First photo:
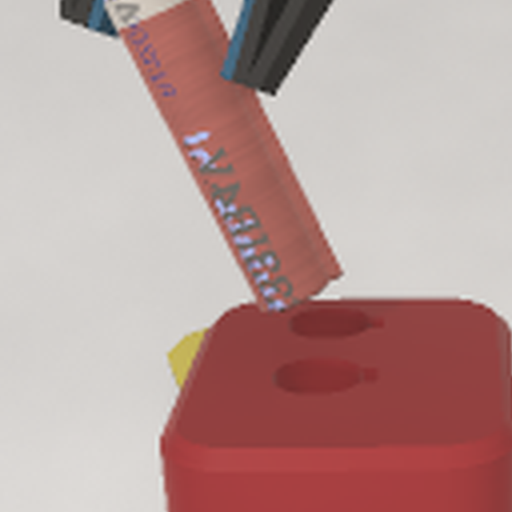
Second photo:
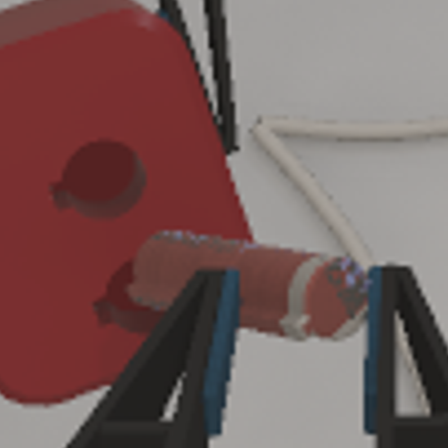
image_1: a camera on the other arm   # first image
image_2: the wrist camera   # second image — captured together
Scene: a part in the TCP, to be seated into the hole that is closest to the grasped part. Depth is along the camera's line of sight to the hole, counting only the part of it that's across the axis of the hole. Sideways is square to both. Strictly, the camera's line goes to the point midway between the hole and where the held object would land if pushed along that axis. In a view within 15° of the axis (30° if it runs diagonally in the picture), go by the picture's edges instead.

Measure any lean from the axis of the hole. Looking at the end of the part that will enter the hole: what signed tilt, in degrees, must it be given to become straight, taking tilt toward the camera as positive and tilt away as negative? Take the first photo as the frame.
-4.2°
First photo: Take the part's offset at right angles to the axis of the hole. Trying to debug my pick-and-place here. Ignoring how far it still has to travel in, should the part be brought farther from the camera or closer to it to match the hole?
Farther
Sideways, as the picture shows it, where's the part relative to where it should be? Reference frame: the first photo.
Too far left
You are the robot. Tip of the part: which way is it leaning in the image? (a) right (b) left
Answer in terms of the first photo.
a
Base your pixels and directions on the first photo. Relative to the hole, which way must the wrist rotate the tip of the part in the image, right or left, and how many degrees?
Left, 22.2 degrees
